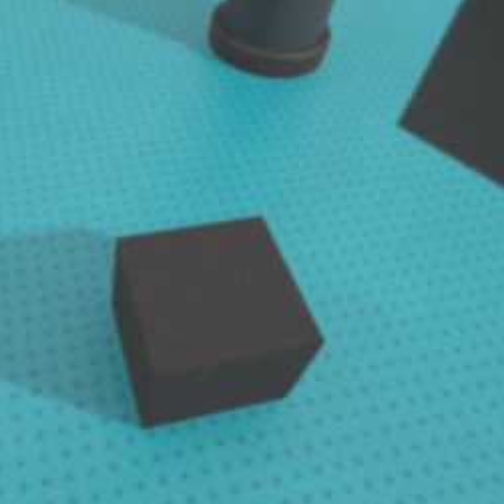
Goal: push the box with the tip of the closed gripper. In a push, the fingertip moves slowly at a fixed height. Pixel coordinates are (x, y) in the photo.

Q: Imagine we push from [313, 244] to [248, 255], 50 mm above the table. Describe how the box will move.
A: It slides, and turns counterclockwise by about 20° (seen from above).
